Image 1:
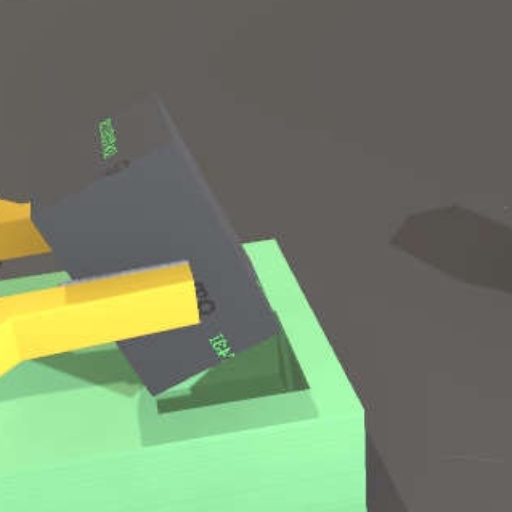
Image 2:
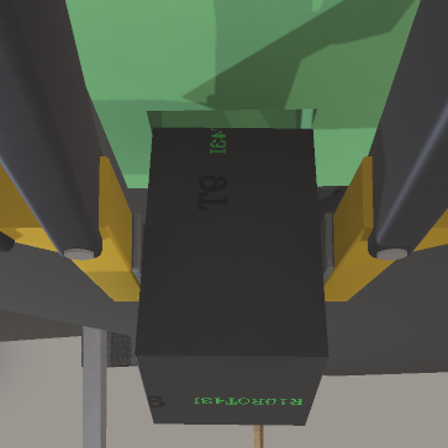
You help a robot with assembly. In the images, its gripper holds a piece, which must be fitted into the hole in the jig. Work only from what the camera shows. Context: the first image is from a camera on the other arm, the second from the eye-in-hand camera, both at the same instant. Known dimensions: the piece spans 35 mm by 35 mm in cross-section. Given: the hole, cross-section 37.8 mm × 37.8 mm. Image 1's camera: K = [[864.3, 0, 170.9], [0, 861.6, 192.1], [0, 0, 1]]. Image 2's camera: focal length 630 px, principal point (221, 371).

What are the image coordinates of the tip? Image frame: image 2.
(231, 183)

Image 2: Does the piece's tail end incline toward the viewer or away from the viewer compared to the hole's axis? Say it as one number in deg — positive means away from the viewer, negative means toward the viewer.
-22

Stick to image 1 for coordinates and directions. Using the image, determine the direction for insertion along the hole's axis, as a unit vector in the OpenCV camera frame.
[0.11, 0.91, 0.40]

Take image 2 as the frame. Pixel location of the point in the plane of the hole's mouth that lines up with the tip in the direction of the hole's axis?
(231, 140)

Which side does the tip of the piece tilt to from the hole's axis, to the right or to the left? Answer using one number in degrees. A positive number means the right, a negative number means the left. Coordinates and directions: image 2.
1

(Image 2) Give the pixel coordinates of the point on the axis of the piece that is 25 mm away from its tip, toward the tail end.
(231, 268)

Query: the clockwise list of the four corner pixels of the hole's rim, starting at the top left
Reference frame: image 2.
(146, 110), (317, 109), (296, 173), (162, 175)

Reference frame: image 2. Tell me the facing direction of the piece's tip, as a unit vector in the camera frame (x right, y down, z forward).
[0.01, -0.90, 0.43]

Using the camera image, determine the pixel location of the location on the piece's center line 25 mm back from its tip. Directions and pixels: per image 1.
(160, 252)

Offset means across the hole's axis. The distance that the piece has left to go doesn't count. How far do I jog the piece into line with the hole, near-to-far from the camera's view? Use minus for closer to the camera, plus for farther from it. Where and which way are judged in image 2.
+3 mm

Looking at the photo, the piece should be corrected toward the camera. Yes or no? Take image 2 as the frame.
No

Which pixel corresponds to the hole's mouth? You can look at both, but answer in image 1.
(221, 357)

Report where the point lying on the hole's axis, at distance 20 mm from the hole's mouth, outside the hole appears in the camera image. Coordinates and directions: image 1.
(215, 292)

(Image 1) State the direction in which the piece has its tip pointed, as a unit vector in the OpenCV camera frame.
[0.46, 0.78, 0.42]

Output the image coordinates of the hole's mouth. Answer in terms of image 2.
(230, 146)

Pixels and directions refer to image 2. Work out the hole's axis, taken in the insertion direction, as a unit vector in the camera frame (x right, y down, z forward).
[-0.01, -1.00, 0.07]

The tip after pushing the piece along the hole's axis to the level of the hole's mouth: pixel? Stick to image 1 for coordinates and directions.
(208, 359)

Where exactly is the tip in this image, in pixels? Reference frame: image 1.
(205, 325)

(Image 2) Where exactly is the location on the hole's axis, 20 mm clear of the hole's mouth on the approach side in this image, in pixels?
(231, 224)

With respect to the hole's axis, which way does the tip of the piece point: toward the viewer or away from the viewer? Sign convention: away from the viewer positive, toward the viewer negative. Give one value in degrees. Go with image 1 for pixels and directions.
4

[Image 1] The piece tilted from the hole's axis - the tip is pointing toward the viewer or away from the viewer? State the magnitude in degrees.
4 degrees away
